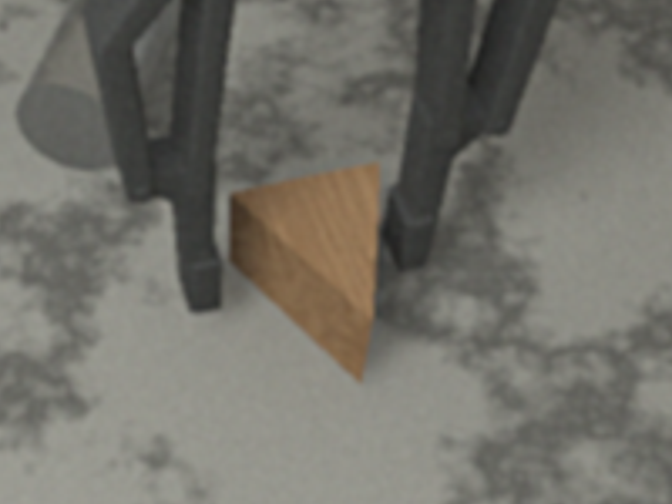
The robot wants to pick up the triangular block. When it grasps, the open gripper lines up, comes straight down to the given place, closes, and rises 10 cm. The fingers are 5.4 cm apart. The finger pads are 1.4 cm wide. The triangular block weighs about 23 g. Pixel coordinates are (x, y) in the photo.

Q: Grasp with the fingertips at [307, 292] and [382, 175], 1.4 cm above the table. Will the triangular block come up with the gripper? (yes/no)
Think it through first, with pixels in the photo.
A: Way in: a finger hits the triangular block at [327, 280].
Answer: no
